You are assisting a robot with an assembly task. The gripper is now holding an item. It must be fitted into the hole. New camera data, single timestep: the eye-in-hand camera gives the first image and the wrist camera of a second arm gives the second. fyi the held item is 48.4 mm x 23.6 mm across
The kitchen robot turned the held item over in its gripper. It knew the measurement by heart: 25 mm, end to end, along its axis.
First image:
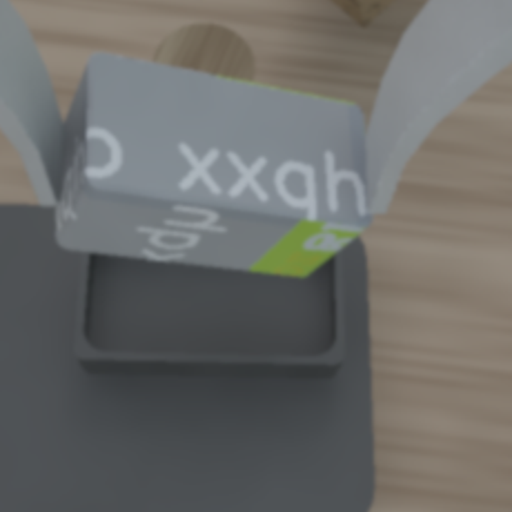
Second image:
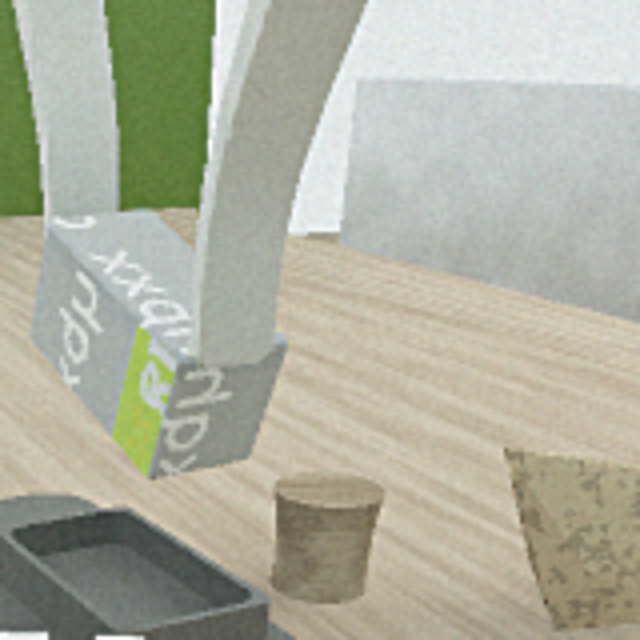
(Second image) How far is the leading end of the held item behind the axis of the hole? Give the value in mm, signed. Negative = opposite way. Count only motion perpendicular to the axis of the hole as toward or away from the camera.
5.6

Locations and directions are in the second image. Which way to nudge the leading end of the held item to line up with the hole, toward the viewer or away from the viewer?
toward

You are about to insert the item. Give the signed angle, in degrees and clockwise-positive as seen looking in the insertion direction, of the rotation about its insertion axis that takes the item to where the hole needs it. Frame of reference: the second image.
+3°

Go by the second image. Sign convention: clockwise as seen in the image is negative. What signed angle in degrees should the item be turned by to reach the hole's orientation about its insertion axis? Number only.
-3

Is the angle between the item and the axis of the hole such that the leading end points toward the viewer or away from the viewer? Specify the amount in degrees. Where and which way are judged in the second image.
away, 18 degrees

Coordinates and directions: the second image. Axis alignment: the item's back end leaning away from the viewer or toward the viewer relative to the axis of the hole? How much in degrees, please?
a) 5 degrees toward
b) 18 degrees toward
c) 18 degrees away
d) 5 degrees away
b

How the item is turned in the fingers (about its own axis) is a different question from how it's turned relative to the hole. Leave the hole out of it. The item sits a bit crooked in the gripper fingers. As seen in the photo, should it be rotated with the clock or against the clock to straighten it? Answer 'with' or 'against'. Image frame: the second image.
with

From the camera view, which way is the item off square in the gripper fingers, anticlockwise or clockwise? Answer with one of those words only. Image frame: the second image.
anticlockwise

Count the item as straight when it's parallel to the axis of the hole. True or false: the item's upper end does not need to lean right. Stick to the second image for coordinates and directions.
true

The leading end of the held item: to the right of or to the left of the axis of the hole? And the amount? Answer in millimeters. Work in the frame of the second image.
right, 1.3 mm
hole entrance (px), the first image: (211, 289)
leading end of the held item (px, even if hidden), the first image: (188, 205)
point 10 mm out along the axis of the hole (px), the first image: (211, 271)
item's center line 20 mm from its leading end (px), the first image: (227, 154)
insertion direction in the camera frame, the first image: [-0.03, 0.31, 0.95]
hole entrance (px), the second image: (123, 561)
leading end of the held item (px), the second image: (135, 396)
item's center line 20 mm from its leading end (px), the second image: (158, 302)
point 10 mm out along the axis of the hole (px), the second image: (124, 515)
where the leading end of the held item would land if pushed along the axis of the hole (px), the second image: (130, 551)
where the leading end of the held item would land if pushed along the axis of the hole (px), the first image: (193, 272)

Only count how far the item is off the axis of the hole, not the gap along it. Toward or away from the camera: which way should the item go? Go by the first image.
Toward the camera

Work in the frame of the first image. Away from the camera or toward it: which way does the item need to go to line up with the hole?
toward

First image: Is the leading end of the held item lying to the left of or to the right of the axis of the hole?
left

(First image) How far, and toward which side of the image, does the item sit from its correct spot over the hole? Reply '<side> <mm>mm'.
left 3.9mm

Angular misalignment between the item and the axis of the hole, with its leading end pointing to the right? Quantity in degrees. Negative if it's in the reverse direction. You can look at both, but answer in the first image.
-21
